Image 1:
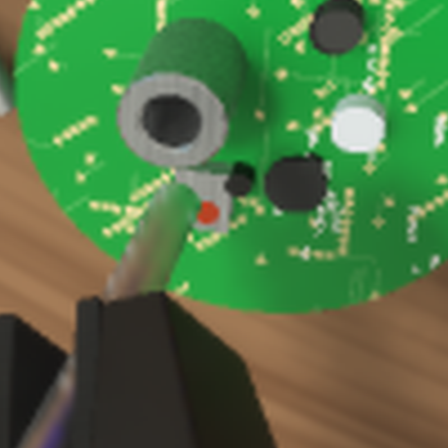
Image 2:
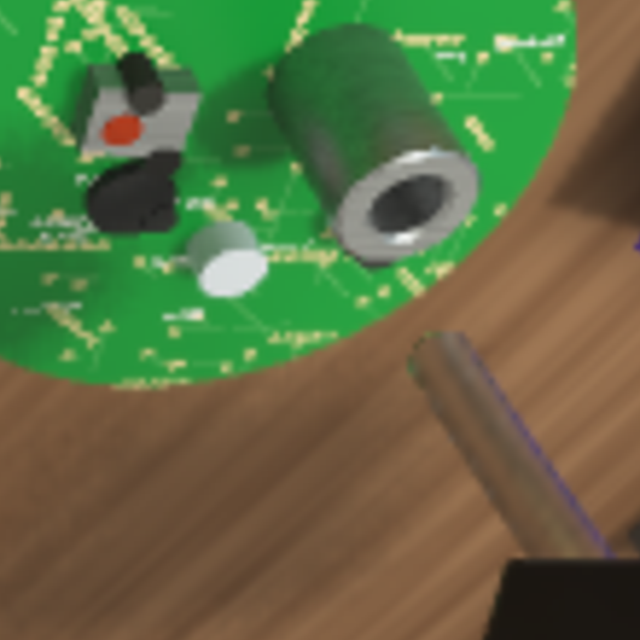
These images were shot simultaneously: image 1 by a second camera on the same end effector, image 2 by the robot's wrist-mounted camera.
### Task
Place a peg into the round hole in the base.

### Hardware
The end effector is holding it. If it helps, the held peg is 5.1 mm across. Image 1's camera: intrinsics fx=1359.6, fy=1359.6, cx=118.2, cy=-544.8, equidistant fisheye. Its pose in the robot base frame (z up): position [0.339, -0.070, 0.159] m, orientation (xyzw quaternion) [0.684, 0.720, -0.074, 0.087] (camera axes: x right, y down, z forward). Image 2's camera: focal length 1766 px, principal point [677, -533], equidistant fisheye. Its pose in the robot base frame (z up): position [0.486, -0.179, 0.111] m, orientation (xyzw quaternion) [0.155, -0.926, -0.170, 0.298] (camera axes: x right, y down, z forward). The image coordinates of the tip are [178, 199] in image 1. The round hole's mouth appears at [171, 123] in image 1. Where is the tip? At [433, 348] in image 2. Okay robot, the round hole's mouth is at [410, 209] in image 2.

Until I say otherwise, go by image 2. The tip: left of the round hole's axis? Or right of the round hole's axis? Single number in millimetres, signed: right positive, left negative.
-3.8

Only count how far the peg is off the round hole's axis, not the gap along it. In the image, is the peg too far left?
Yes
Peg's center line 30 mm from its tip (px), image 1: [93, 371]
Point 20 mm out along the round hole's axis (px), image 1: [130, 218]
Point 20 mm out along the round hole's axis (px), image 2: [526, 400]
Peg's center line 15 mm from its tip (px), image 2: [529, 496]
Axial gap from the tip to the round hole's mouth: 11.6 mm
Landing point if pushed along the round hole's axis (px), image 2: [371, 239]
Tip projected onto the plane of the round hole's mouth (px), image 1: [198, 145]
